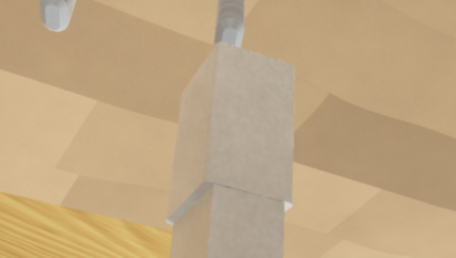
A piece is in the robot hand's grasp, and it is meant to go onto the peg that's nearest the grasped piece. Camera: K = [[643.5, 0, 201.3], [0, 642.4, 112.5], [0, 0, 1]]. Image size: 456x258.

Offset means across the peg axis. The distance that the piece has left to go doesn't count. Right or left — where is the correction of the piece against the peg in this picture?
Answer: Left
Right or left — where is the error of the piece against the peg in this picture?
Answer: Right
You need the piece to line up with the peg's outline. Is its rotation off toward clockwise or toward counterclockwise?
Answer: It's off toward clockwise.
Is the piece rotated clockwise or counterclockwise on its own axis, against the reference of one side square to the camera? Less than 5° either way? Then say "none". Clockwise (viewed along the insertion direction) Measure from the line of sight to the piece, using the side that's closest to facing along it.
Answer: clockwise
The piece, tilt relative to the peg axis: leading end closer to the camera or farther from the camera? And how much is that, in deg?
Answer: closer, 11°
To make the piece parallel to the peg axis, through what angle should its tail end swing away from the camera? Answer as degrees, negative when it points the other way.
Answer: -11
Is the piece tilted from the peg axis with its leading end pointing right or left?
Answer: right
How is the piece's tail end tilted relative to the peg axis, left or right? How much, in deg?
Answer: left, 2°
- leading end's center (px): (236, 79)
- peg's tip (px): (228, 40)
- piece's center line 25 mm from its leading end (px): (223, 244)
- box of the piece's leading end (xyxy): [180, 38, 297, 114]
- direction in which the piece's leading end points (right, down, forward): [0.09, -0.84, 0.54]
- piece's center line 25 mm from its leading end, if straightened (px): (230, 225)
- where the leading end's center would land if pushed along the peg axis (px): (237, 41)
